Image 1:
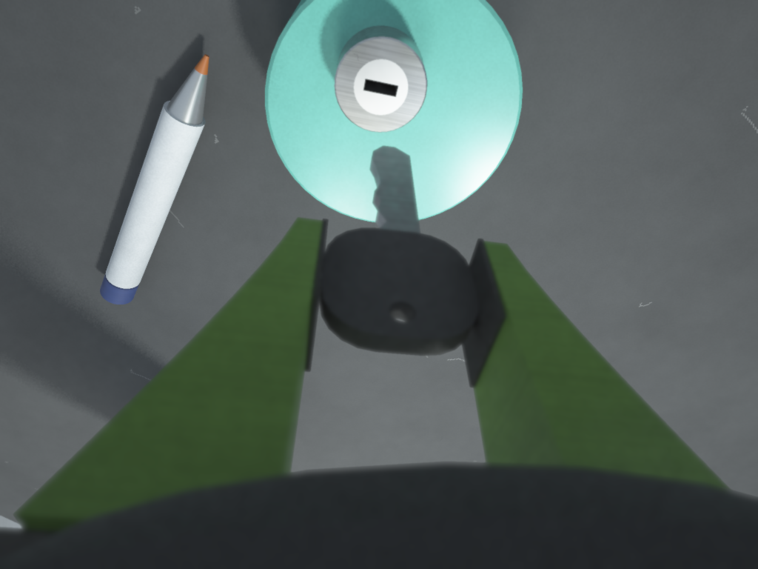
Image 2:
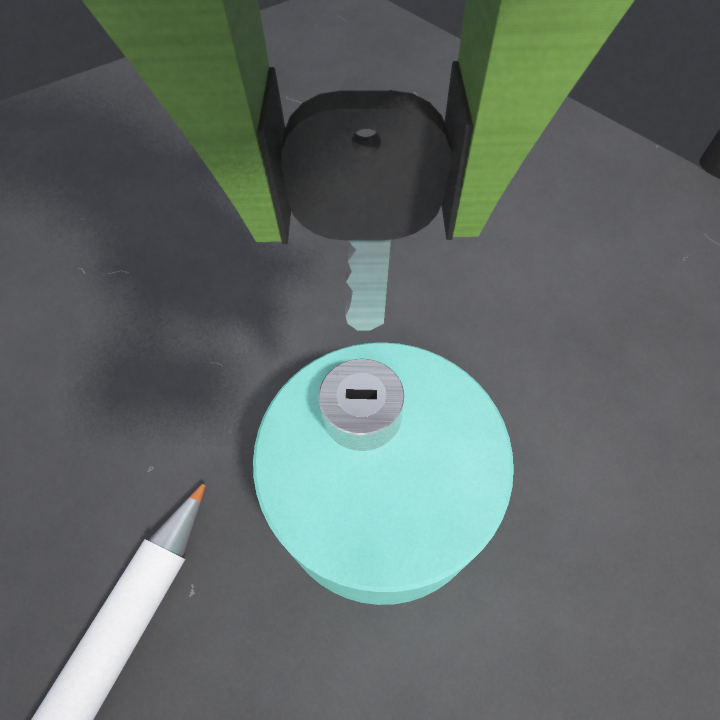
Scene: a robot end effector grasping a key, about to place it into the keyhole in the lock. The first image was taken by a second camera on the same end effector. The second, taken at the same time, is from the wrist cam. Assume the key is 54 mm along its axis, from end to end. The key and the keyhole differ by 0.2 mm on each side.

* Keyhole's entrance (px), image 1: (380, 87)
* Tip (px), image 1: (388, 151)
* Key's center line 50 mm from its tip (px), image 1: (400, 322)
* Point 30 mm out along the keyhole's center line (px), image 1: (382, 130)
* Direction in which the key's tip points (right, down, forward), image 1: [-0.02, -0.69, 0.72]
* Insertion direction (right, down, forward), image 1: [0.00, -0.64, 0.77]
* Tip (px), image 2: (363, 325)
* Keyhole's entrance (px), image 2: (361, 394)
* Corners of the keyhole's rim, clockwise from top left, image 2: (346, 389), (377, 389), (376, 399), (345, 398)
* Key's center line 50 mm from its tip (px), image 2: (366, 129)
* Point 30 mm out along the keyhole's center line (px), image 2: (358, 337)
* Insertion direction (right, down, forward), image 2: [0.03, 0.53, 0.85]
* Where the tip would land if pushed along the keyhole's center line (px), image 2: (366, 399)
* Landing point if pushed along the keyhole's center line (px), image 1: (385, 94)
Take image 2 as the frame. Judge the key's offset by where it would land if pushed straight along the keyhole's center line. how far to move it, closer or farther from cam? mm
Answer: farther, 1.7 mm
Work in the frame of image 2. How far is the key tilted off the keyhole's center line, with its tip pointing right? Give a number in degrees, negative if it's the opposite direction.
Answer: -1
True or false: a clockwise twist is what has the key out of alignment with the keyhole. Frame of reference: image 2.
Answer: False
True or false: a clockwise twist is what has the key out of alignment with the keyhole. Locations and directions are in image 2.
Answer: False
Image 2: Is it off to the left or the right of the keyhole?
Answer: right
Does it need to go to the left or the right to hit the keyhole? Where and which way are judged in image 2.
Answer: left
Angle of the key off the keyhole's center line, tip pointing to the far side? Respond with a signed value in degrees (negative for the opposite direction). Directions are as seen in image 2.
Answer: 4
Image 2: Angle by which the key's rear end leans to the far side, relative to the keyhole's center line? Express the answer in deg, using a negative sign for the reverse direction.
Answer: -4
